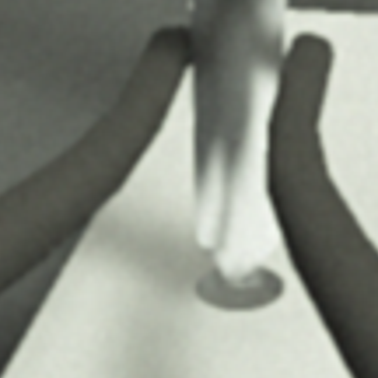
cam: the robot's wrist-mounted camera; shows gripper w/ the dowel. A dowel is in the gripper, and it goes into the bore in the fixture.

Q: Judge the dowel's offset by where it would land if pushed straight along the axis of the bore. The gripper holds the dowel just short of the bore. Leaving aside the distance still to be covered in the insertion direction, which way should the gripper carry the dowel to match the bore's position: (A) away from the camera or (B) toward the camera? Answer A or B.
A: A
